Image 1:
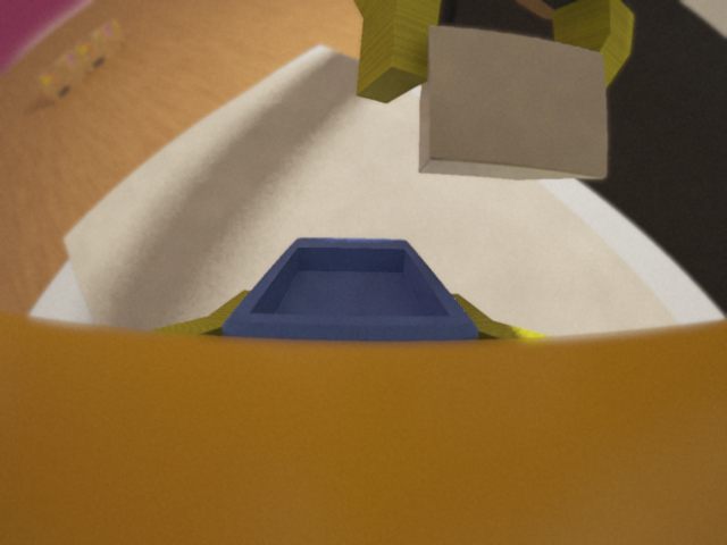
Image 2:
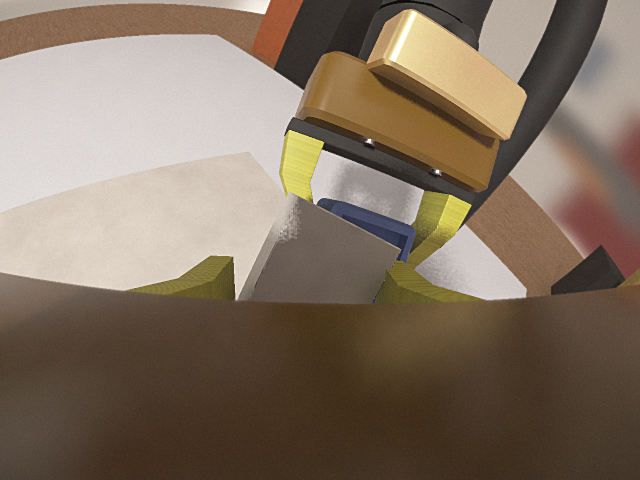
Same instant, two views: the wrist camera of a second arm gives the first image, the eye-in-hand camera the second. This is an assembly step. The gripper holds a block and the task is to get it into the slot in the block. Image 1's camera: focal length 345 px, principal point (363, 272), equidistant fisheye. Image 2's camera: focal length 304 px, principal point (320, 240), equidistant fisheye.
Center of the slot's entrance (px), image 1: (350, 271)
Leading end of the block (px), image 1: (489, 173)
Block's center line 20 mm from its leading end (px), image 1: (489, 90)
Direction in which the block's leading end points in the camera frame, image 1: [-0.02, 0.97, 0.25]
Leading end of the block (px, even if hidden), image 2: (297, 281)
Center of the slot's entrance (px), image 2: (357, 282)
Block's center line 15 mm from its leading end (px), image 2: (303, 299)
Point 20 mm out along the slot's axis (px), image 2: (373, 298)
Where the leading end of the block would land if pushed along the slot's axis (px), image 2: (289, 263)
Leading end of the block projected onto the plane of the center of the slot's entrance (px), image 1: (480, 273)
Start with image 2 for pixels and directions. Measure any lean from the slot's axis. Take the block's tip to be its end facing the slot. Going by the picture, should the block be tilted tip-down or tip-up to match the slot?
tip-down
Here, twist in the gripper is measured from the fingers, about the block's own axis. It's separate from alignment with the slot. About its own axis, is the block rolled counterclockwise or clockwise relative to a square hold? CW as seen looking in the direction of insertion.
Clockwise
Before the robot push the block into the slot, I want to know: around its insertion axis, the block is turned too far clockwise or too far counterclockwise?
Too far clockwise
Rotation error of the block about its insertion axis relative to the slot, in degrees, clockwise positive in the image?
+8.8
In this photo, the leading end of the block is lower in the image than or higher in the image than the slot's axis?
Higher
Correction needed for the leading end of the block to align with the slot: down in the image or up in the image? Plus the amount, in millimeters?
Down, 10.2 mm
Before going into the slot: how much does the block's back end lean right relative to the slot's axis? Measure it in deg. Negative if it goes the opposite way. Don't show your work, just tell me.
-0.1
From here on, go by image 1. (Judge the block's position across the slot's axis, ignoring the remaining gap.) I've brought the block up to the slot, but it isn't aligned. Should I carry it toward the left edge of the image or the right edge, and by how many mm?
The left edge, 30.7 mm
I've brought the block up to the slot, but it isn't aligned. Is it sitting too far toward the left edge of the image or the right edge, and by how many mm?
The right edge, 30.7 mm
